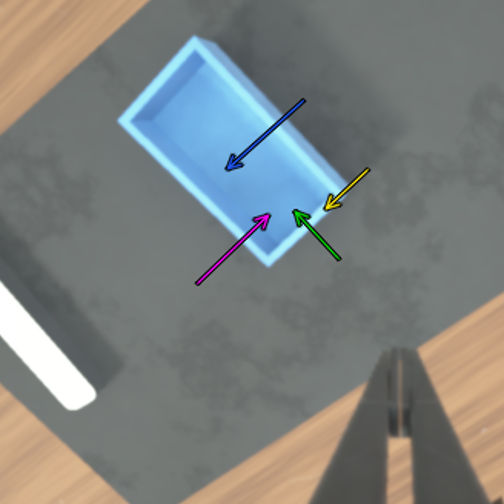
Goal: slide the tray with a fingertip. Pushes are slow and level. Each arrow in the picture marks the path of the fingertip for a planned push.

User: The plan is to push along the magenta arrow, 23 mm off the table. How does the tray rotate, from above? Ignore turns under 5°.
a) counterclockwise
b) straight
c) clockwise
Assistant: a
